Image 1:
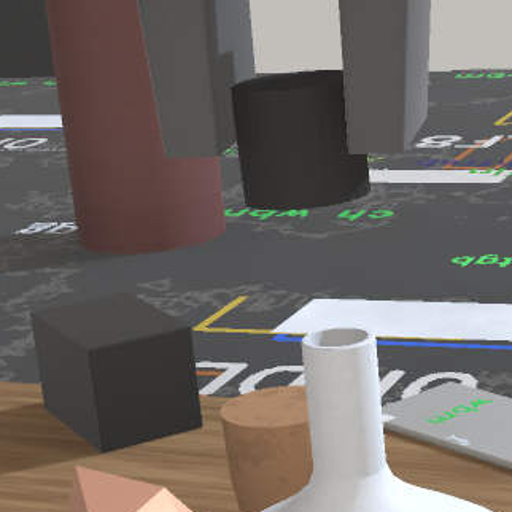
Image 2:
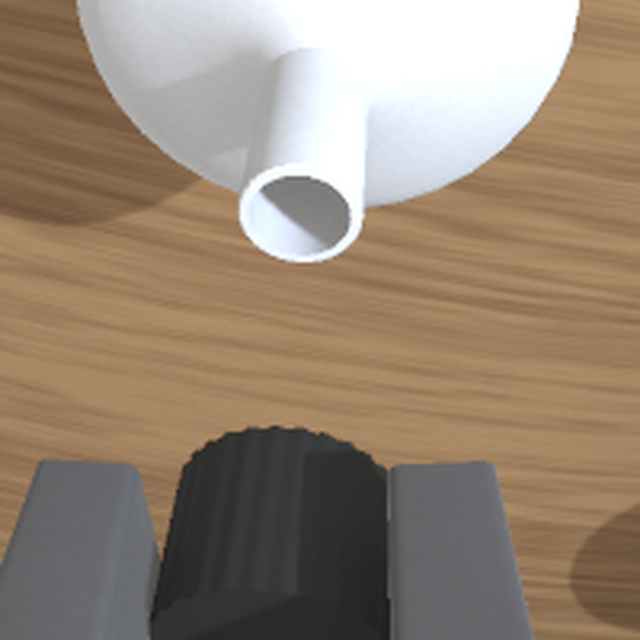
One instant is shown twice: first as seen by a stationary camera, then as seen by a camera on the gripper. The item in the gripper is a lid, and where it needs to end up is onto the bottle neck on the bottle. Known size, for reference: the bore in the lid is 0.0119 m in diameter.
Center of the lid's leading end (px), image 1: [308, 195]
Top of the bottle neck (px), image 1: [338, 337]
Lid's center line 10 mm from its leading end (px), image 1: [298, 117]
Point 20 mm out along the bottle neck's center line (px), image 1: [325, 194]
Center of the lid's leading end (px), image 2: [288, 499]
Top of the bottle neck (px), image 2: [299, 216]
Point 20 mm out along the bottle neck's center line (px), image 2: [281, 386]
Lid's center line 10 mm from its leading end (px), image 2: [275, 604]
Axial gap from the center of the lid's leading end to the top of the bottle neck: 22.1 mm
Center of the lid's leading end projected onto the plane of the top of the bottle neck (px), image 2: [306, 306]
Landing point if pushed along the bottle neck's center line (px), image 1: [323, 360]

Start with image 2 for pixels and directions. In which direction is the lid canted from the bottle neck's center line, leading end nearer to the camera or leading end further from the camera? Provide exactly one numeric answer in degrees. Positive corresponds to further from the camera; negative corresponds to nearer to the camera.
0

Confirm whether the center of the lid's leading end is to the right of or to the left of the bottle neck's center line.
Right

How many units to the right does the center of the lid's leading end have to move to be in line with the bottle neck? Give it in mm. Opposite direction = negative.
-1.3

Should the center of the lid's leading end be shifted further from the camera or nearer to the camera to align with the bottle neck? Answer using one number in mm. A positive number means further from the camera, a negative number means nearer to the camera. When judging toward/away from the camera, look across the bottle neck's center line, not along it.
-9.9

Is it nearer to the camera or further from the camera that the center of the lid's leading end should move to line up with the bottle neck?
Nearer

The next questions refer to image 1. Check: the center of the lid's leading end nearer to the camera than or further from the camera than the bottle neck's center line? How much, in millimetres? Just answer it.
Nearer, 9.7 mm
